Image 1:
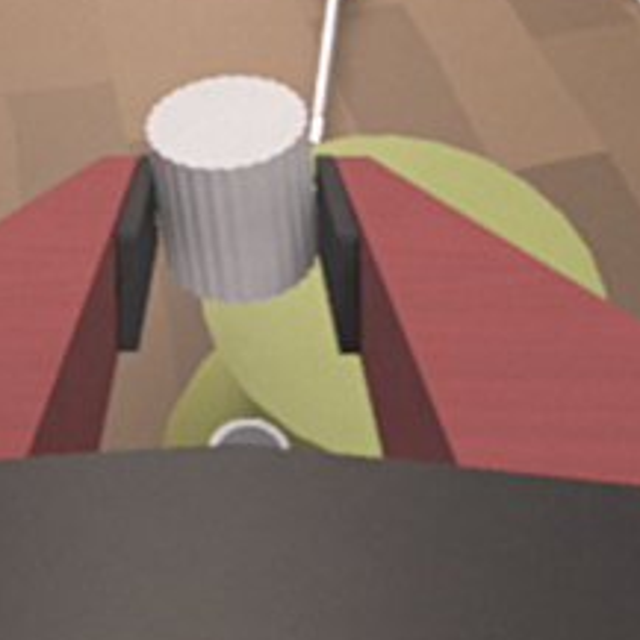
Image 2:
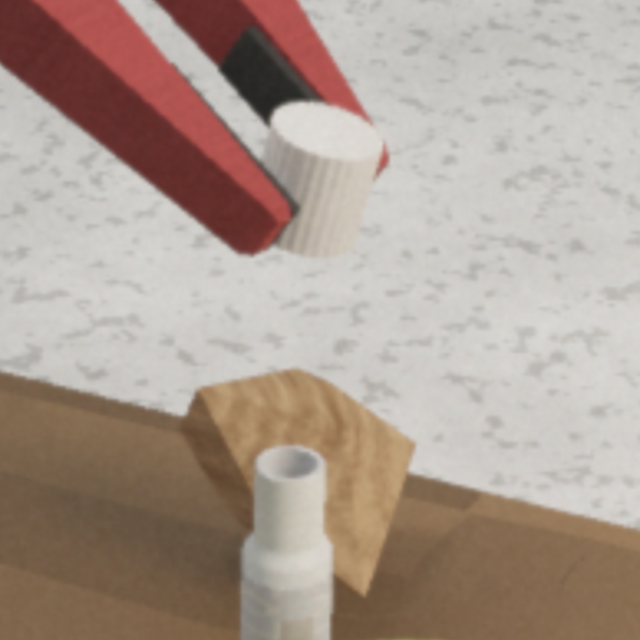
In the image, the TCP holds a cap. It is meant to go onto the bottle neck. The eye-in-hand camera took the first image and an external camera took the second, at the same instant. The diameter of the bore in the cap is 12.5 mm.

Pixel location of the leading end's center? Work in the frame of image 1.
(242, 249)
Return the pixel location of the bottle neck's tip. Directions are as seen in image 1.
(249, 457)
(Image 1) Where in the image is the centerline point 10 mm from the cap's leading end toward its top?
(233, 180)
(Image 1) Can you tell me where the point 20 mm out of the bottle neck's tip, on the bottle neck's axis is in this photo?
(249, 371)
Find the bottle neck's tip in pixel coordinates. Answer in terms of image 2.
(290, 463)
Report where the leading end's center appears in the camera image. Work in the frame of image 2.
(300, 228)
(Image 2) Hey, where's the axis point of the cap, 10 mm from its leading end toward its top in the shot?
(315, 175)
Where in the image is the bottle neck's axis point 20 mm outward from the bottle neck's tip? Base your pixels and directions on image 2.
(293, 359)
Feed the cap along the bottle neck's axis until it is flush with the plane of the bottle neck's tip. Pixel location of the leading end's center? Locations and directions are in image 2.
(293, 461)
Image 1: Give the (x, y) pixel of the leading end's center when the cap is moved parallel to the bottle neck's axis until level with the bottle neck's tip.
(244, 456)
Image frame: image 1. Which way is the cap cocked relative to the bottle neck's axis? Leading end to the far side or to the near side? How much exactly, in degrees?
11° to the near side
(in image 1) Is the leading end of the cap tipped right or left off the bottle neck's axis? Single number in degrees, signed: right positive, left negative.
5
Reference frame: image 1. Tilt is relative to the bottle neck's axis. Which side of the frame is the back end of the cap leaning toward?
Left
